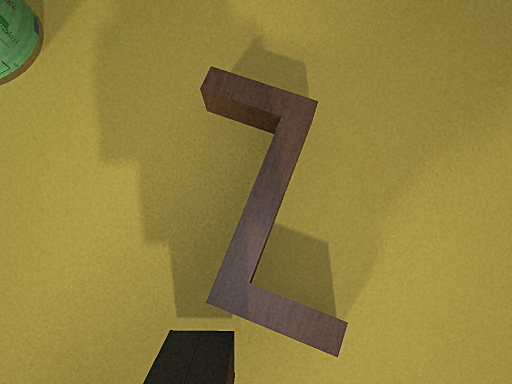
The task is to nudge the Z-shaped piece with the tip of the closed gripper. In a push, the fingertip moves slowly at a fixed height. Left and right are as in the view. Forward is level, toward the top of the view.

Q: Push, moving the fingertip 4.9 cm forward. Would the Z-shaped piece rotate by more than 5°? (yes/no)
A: yes

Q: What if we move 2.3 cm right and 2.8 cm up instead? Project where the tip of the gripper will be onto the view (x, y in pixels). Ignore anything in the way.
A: (254, 368)

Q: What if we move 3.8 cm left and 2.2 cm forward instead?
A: (122, 301)

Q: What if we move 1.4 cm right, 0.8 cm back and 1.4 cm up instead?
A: (230, 381)
